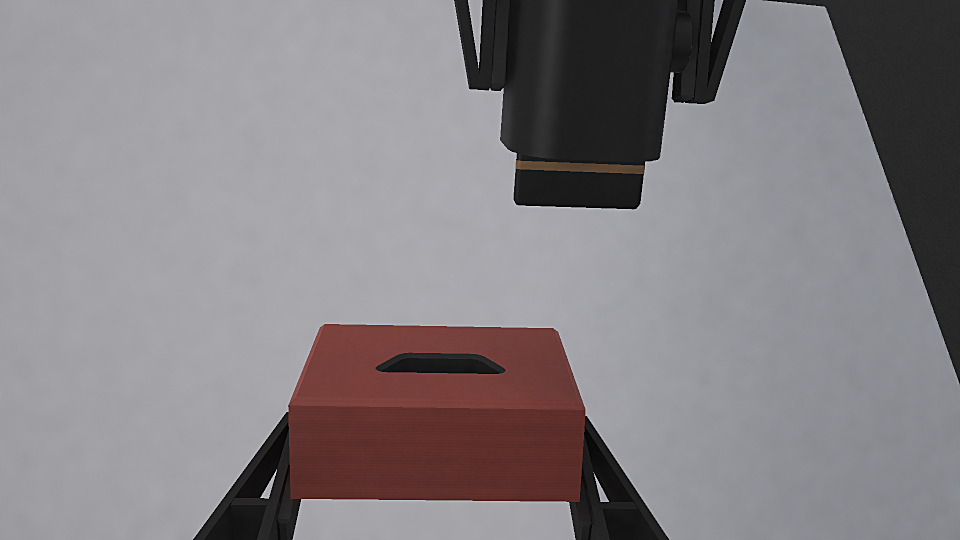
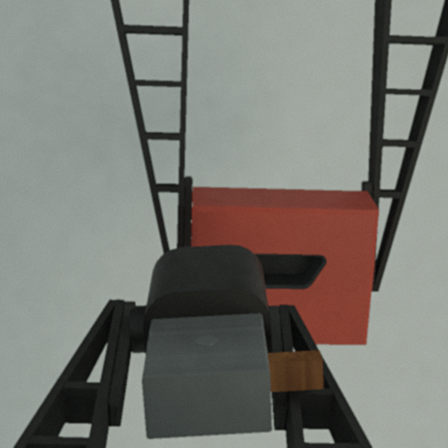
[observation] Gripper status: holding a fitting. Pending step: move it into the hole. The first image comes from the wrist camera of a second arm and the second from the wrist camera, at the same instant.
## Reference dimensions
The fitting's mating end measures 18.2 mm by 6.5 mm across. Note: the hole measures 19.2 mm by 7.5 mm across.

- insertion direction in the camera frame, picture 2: [-0.07, -0.30, 0.95]

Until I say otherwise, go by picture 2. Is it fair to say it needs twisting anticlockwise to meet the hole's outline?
No

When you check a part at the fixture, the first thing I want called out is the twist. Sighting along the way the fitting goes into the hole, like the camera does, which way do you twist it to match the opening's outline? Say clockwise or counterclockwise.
clockwise
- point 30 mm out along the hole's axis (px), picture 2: (297, 328)
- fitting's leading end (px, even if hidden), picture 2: (208, 278)

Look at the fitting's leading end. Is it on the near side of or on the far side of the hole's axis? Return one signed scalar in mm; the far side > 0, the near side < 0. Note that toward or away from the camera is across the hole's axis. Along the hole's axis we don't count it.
-13.6

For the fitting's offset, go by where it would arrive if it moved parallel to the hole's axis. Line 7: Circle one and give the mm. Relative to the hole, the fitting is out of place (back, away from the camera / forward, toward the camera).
Forward, toward the camera, 13.6 mm
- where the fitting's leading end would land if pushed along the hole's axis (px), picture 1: (561, 388)

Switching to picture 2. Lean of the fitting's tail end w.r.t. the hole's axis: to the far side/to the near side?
near side

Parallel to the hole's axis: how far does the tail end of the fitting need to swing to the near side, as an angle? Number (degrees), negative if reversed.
-2
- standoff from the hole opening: 28.7 mm
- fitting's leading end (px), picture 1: (572, 202)
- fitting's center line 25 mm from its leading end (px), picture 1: (589, 21)
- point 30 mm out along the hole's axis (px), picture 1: (444, 177)
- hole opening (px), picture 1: (440, 362)
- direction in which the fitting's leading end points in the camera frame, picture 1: [-0.06, 0.95, 0.30]

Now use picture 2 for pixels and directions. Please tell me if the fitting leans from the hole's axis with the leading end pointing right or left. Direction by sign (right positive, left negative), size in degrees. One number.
+1
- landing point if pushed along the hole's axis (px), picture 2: (205, 229)
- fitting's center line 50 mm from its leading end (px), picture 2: (207, 400)
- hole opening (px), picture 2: (282, 271)

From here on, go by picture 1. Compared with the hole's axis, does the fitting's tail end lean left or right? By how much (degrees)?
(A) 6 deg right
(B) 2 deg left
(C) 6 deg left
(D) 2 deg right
D

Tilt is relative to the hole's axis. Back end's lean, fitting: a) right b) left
a
